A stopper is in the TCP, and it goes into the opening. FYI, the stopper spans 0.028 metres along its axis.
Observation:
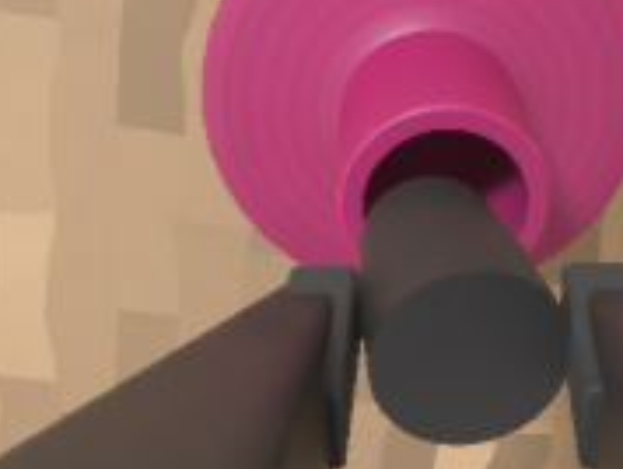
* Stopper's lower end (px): (428, 237)
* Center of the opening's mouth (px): (445, 206)
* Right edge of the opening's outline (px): (528, 193)
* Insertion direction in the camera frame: [-0.07, -0.50, 0.86]
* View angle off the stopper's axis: 29°
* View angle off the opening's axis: 27°
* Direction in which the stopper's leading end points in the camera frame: [-0.16, -0.49, 0.86]
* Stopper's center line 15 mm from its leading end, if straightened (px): (436, 301)
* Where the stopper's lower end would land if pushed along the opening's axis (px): (427, 234)
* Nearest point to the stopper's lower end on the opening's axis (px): (446, 210)

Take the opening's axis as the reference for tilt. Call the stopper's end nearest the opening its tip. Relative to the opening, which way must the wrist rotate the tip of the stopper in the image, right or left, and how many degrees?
Right, 6 degrees

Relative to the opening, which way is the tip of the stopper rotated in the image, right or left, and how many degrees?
Left, 6 degrees

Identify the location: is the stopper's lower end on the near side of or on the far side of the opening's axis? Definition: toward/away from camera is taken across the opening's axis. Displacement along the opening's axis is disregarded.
Far side
